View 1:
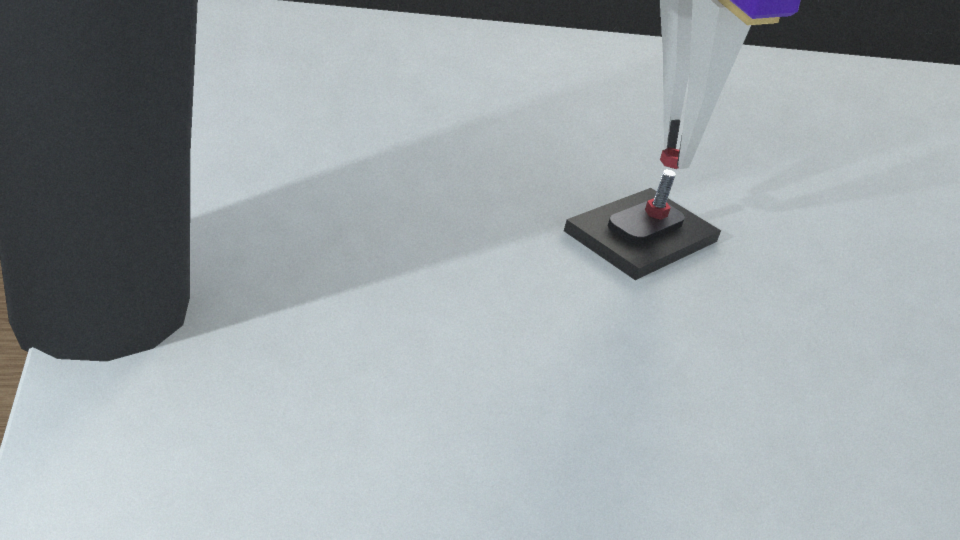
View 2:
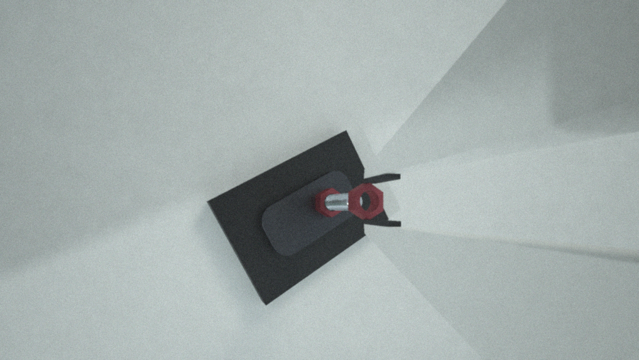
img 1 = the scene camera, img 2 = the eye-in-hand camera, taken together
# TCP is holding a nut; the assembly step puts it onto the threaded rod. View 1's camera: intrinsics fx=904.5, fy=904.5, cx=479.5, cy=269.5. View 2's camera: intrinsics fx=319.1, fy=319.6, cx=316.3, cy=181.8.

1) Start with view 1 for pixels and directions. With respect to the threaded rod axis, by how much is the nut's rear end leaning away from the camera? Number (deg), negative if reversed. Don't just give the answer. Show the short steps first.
If it were straight, the nut would be seen about 65° from end-on
It's seen about 64° from end-on
Its rear end leans 65 - 64 = 1° closer to the camera, so its leading end points farther from the camera
So: -1
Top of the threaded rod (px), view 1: (669, 172)
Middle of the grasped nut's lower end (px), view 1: (671, 163)
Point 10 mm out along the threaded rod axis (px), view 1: (674, 158)
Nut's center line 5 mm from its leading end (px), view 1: (673, 156)
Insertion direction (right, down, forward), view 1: [-0.17, 0.81, 0.56]
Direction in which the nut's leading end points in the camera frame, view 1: [-0.13, 0.81, 0.58]
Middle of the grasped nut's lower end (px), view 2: (361, 201)
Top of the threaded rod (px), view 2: (354, 201)
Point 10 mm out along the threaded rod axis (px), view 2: (367, 201)
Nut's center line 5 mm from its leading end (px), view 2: (367, 201)
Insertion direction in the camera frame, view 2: [-0.40, 0.07, 0.91]
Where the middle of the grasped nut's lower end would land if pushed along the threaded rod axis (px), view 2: (353, 201)
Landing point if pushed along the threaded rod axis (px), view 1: (668, 172)
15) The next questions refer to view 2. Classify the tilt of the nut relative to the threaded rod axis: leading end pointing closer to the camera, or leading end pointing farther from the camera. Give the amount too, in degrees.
2° farther
